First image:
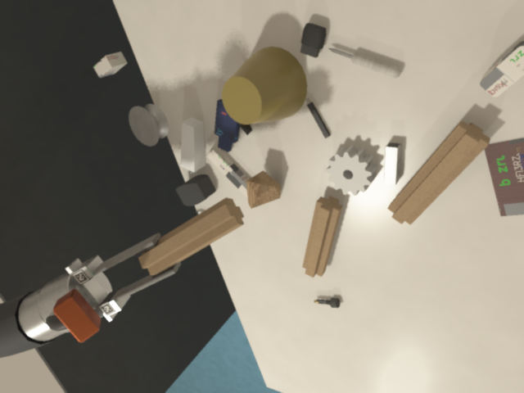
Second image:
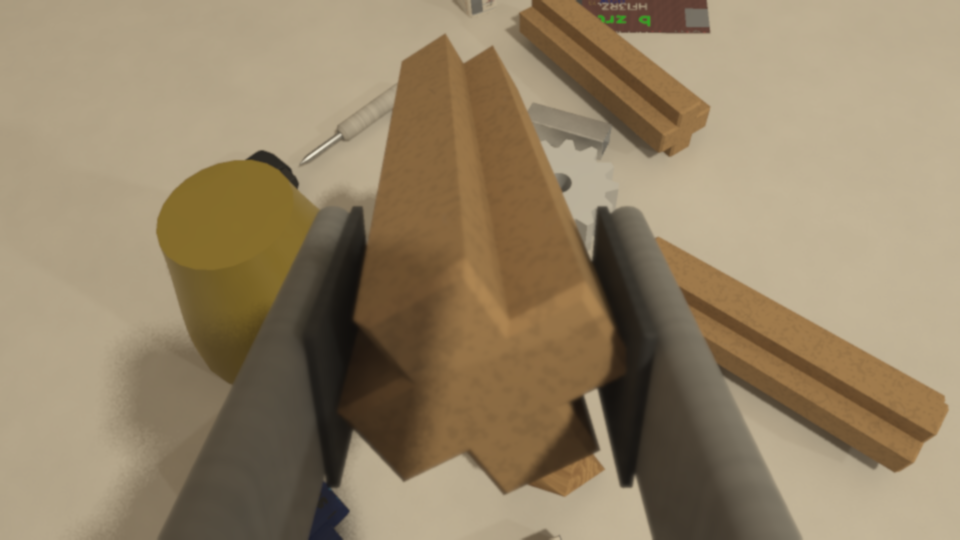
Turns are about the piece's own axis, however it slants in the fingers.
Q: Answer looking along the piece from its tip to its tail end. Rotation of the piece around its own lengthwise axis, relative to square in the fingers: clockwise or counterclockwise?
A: Clockwise
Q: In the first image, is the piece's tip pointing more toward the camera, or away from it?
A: Toward
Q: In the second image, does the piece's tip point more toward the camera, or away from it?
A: Away
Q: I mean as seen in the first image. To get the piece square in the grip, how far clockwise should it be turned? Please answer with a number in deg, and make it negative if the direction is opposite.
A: -31
